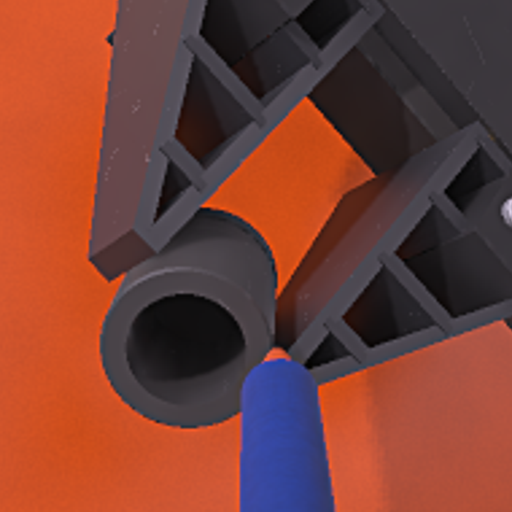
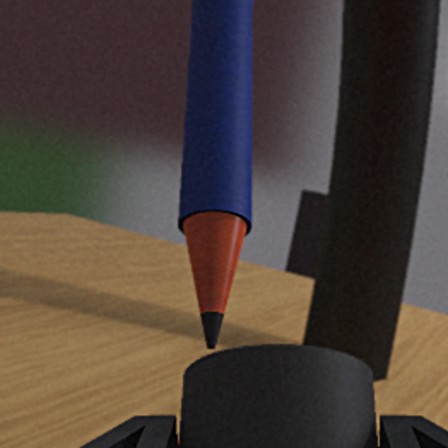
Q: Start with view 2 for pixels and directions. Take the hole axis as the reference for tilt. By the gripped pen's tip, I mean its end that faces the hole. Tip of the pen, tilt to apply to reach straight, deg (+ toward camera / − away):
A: 2°
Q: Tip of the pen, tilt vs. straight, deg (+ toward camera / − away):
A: -2°
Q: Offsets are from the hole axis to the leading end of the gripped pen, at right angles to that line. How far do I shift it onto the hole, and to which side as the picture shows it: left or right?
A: 7.9 mm to the right
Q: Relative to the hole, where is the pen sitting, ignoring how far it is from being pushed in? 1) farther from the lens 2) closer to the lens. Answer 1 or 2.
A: 2
